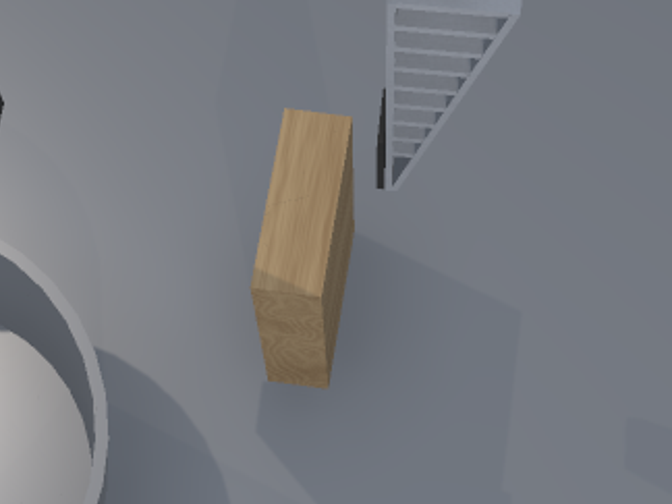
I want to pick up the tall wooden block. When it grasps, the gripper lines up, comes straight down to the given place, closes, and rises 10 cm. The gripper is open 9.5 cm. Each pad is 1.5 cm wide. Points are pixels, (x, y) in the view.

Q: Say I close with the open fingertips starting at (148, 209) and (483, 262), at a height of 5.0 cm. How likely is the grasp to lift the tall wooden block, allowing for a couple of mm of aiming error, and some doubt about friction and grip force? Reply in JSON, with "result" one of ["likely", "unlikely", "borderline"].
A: {"result": "likely"}
